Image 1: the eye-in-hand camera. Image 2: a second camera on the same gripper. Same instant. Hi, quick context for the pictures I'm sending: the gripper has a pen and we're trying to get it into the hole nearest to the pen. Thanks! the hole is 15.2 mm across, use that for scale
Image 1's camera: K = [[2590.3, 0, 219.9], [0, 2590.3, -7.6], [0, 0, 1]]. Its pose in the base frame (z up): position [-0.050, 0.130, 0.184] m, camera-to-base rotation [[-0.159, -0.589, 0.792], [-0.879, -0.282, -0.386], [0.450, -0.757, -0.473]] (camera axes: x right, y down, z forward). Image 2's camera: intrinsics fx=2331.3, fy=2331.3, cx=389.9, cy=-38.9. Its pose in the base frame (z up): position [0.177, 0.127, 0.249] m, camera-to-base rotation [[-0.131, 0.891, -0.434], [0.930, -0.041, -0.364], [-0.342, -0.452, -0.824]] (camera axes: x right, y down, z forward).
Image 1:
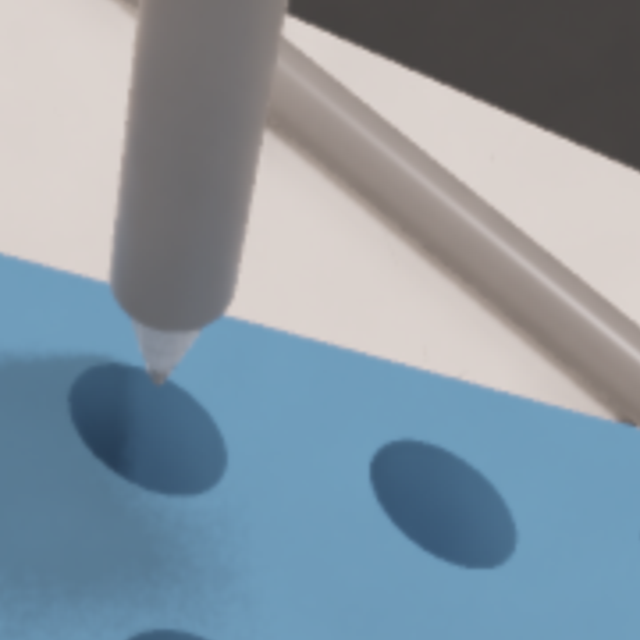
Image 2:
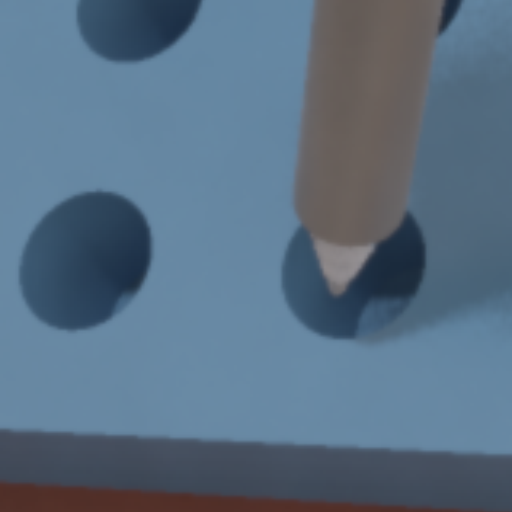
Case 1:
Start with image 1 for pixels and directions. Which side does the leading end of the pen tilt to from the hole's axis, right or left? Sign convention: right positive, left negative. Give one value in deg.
12
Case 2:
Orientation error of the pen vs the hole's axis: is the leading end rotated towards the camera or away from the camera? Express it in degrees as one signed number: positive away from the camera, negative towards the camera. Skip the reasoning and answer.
25
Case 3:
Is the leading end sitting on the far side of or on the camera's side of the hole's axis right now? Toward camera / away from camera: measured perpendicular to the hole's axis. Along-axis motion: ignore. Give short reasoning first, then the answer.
Image 1: leading end at (158, 379), hole at (148, 428)
Image 2: leading end at (336, 290), hole at (353, 265)
Let g be the gap along the axis, d the offset away from image 1's camera, and s the offset to the right in image 1
s ≈ -1.6 mm
In image 1 it looks 3.9 mm out along the axis: 0.8 g + 0.6 d = 3.9
In image 2 it looks 2.9 mm across the axis (down is positive): 0.99 d + 0.16 s = 2.9
Solving: g = 2.5 mm, d = 3.2 mm
Answer: far side
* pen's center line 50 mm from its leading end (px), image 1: (210, 15)
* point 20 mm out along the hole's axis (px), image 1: (255, 263)
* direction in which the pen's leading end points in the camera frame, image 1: [-0.09, 0.64, 0.77]
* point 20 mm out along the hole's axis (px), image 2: (274, 189)
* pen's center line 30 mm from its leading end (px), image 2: (362, 108)
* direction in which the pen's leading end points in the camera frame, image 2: [-0.09, 0.64, 0.77]
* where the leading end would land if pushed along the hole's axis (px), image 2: (345, 299)
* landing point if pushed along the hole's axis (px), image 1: (145, 399)
